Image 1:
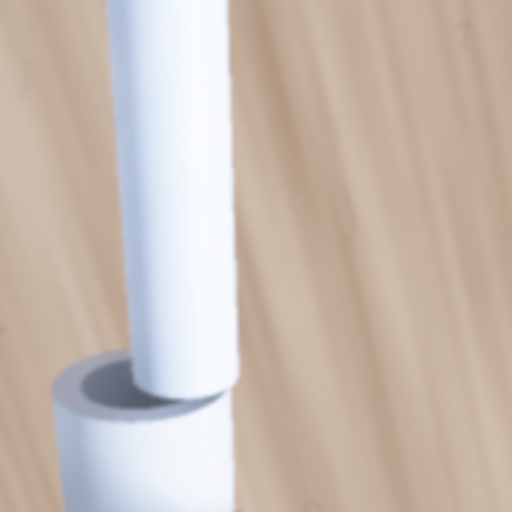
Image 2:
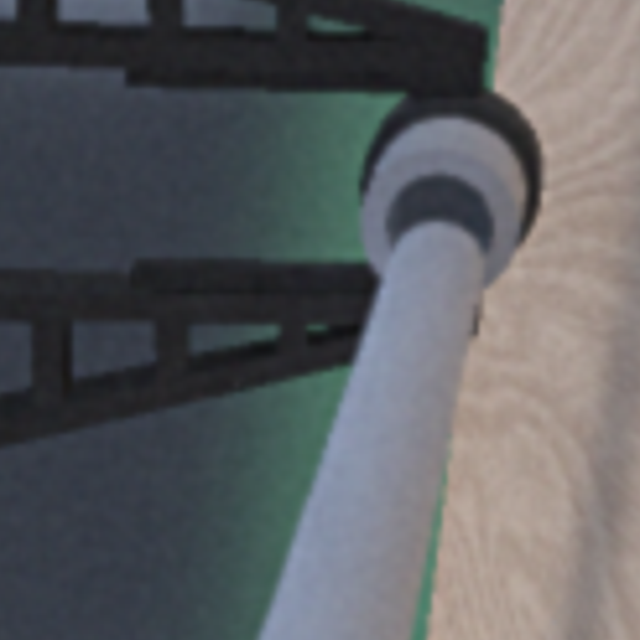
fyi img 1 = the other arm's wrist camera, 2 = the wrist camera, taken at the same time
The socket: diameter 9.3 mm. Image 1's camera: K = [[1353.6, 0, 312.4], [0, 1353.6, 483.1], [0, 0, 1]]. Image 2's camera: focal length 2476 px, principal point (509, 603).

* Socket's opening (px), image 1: (141, 382)
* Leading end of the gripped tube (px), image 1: (185, 375)
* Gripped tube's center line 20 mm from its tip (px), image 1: (172, 114)
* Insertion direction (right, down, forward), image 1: [0.00, 0.87, 0.49]
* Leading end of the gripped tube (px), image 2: (437, 267)
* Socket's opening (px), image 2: (439, 226)
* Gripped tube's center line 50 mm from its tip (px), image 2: (386, 457)
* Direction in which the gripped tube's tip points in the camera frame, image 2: [0.04, -0.38, 0.92]
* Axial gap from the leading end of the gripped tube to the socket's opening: 1 mm
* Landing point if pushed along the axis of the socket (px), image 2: (438, 265)
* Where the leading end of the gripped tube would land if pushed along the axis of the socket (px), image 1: (185, 383)
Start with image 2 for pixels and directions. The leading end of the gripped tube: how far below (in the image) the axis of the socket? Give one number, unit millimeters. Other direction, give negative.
+3
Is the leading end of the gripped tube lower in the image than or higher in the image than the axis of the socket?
Lower
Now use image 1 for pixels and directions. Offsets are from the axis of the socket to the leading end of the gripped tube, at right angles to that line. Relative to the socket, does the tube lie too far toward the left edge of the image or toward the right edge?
It lies too far toward the right edge.
